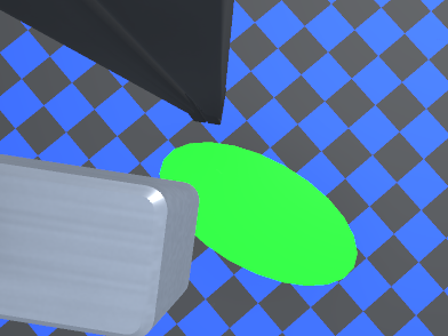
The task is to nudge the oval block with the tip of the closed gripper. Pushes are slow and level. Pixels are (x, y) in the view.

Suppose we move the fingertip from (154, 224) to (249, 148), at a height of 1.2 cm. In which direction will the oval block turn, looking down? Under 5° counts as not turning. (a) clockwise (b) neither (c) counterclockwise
a
